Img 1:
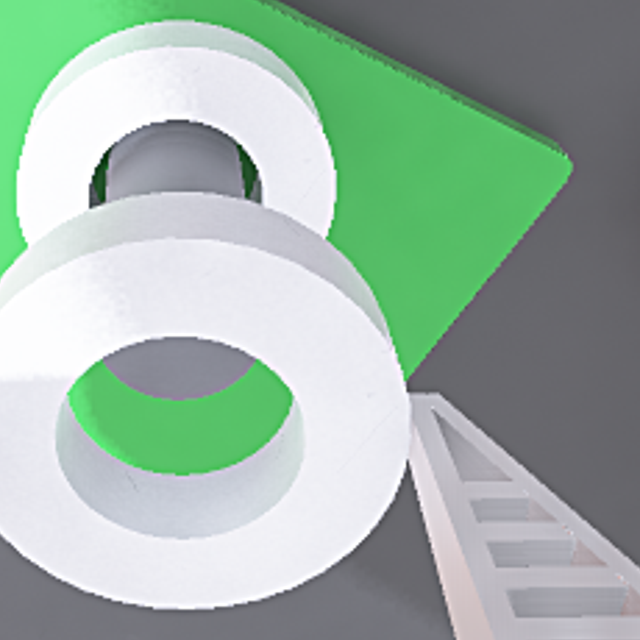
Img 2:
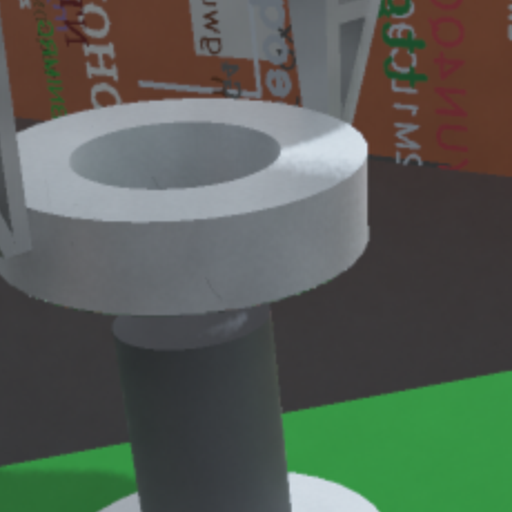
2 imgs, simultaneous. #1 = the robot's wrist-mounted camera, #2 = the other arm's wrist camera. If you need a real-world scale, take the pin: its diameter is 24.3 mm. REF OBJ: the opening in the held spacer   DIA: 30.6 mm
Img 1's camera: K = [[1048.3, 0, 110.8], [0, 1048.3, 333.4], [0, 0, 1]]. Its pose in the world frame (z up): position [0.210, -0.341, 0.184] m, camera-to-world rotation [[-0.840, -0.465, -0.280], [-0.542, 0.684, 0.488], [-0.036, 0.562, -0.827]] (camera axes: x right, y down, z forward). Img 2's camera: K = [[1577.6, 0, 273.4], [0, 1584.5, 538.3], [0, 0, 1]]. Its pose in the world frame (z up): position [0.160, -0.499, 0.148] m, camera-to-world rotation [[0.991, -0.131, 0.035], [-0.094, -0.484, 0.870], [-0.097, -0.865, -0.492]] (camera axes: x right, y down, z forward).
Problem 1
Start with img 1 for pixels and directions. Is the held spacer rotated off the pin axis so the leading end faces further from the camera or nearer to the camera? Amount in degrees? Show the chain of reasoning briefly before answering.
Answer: Leading end at (180, 384)
10 mm back along its center line: (179, 428)
If it were straight, that would be at (181, 432)
The difference has a component of 3.9 px nearer to the camera
At about 6.22 px/mm, that's 3.9 / 6.22 = 0.6 mm
Its tail end leans asin(0.6 / 10) = 3° that way, so its leading end points further from the camera
Answer: 3° further
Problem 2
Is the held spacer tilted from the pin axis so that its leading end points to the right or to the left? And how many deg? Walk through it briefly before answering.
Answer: Leading end at (180, 384)
10 mm back along its center line: (179, 428)
If it were straight, that would be at (181, 432)
The difference has a component of 1.8 px to the left
At about 8.04 px/mm, that's 1.8 / 8.04 = 0.2 mm
Its tail end leans asin(0.2 / 10) = 1° that way, so its leading end points to the right
Answer: 1° right
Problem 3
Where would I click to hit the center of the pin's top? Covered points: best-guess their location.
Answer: (179, 332)
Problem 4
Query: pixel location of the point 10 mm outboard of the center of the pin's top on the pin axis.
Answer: (180, 374)
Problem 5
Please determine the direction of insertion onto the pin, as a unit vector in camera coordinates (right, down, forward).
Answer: [0.04, -0.56, 0.83]
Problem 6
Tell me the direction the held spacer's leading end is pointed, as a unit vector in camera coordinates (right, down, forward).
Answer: [0.06, -0.51, 0.86]
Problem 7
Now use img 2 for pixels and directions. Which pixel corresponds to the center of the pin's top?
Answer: (191, 317)
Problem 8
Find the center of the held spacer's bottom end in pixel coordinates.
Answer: (181, 241)
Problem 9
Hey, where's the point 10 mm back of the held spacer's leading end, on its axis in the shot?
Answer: (176, 175)
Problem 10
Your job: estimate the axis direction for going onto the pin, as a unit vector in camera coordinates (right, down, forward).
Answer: [0.10, 0.86, 0.49]
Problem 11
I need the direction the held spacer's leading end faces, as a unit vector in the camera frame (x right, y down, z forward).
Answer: [0.04, 0.85, 0.52]
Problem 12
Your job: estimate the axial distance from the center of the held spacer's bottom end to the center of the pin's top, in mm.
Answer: 12.0
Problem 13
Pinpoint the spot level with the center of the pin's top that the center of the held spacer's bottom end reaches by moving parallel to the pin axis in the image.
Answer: (191, 317)
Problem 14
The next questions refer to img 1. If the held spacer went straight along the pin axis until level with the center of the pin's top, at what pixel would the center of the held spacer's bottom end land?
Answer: (178, 333)
